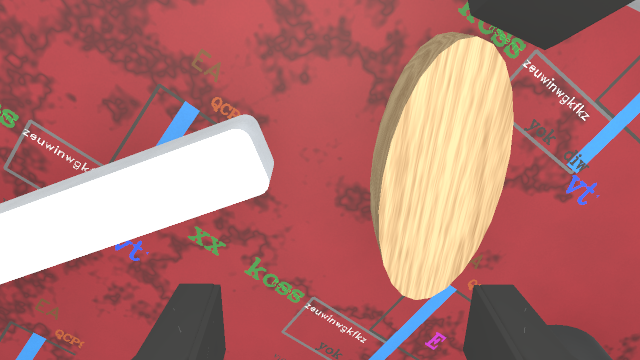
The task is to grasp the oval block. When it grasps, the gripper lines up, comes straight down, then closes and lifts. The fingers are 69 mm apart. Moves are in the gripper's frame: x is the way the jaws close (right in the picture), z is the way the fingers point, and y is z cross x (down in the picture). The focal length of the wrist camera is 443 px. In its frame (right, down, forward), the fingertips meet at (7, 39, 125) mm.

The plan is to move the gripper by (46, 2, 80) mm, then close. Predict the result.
It's held firmly, and lifts cleanly.

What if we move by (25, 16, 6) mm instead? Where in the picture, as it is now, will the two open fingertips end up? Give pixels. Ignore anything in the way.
(310, 347) and (533, 347)

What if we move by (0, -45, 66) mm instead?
(248, 108) and (428, 110)
